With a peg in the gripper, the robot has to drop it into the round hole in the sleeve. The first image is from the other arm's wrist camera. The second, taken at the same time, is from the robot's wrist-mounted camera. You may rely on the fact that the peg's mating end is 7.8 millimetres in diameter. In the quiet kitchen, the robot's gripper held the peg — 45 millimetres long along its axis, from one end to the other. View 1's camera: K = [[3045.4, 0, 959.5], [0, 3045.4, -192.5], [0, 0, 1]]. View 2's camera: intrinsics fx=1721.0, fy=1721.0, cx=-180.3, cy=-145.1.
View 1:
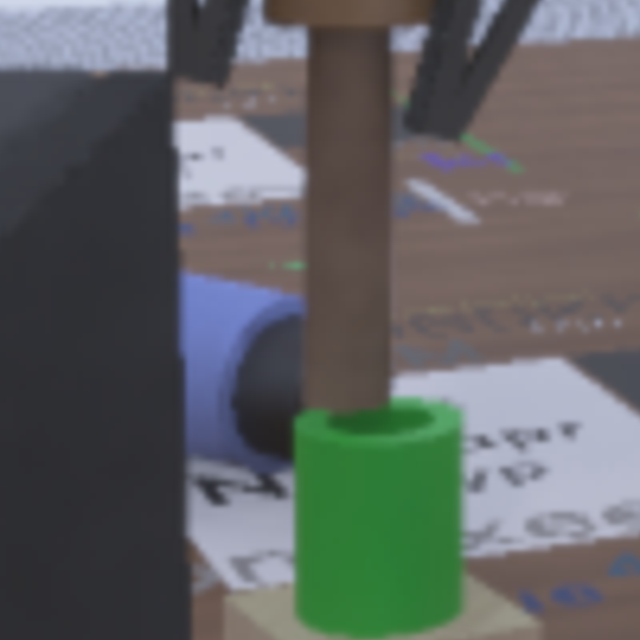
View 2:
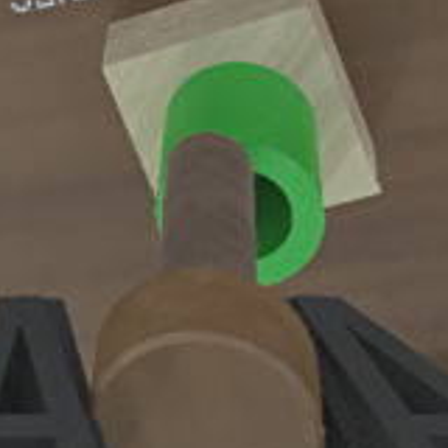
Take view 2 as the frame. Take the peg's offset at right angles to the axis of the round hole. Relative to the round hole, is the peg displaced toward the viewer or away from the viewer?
Toward the viewer
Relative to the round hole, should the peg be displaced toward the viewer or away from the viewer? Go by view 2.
Away from the viewer
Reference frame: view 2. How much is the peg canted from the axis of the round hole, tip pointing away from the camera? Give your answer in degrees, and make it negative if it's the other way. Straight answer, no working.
4.6
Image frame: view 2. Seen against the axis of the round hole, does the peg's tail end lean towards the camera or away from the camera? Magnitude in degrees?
towards, 4.6°
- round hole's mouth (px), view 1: [380, 419]
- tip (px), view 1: [347, 402]
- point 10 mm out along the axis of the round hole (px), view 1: [380, 310]
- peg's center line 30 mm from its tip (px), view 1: [349, 71]
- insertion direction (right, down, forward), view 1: [-0.02, 1.00, 0.09]
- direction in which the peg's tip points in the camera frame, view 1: [-0.01, 1.00, 0.01]
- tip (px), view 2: [209, 172]
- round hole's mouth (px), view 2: [239, 215]
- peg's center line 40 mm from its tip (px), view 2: [204, 405]
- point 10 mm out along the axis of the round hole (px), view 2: [238, 273]
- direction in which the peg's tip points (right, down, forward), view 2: [0.22, -0.23, 0.95]
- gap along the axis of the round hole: 0.4 mm
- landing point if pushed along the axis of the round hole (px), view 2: [209, 170]
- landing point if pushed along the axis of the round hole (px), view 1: [347, 407]
